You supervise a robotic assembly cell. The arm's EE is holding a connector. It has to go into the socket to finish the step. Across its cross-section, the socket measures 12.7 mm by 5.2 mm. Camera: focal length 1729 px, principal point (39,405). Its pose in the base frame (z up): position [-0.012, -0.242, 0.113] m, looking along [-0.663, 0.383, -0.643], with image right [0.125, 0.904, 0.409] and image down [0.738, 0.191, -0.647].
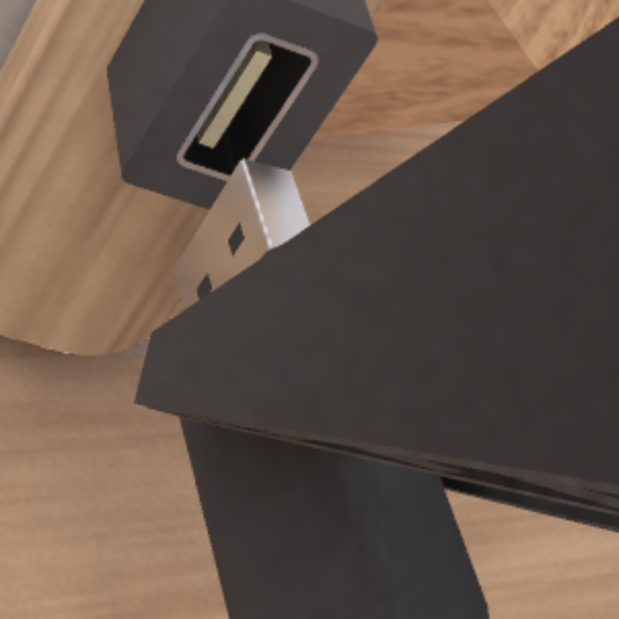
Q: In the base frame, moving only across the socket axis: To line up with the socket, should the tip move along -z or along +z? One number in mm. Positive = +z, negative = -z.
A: 4.6
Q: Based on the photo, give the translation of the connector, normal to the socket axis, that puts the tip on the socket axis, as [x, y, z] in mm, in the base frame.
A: [0.0, 0.2, 4.6]
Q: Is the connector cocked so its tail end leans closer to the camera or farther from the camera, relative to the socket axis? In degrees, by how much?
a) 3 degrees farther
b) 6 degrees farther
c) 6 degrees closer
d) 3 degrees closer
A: a
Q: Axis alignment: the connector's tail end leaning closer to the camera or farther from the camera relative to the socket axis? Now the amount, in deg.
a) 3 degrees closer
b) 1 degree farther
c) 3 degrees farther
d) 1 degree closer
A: c
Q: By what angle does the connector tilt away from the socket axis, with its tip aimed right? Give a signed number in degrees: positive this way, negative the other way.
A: -4
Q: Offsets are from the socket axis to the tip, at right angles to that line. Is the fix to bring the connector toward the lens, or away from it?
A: Toward the lens, 3.5 mm.
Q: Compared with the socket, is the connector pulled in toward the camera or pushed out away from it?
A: Pushed out
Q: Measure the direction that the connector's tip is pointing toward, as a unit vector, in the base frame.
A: [-1.00, 0.00, 0.00]
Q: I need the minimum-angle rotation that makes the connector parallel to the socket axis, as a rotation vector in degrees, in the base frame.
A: [0, 0, -5]
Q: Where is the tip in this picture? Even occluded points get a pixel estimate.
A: (230,220)
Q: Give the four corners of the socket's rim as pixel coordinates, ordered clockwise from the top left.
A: (256,37), (314,58), (235,177), (180,159)
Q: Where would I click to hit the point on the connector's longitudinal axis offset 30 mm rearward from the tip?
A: (322,521)
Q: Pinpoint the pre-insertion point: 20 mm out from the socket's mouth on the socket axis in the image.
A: (284,278)
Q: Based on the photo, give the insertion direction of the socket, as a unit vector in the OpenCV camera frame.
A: [-0.06, -0.72, 0.69]
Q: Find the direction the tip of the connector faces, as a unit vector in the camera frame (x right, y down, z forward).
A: [-0.13, -0.74, 0.66]
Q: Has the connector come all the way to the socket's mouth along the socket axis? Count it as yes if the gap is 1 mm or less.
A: No
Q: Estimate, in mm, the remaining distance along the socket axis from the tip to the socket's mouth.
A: 8.5 mm
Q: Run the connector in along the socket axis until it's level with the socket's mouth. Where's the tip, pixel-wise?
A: (216,152)
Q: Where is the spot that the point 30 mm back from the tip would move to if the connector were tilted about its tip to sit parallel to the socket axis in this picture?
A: (291,515)
